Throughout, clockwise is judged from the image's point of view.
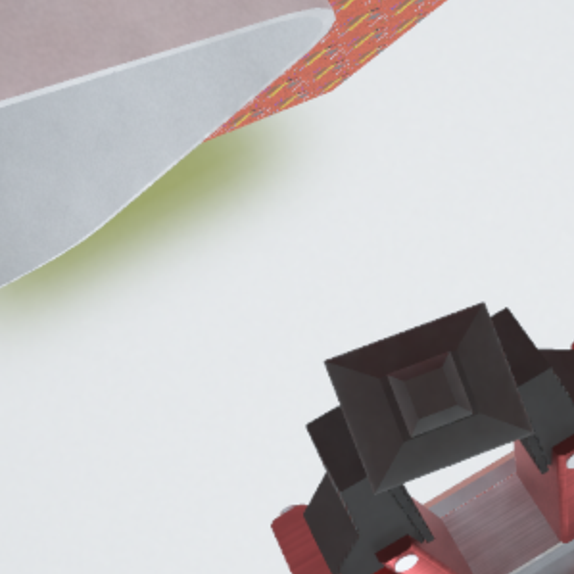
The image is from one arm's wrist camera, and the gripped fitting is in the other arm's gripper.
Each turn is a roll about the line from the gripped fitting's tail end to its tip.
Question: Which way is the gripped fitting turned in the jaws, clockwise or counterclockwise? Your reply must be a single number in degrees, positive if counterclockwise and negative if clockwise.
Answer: -10

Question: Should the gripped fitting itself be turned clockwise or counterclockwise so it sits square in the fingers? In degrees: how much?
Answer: counterclockwise, 10°

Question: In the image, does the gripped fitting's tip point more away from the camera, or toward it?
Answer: toward
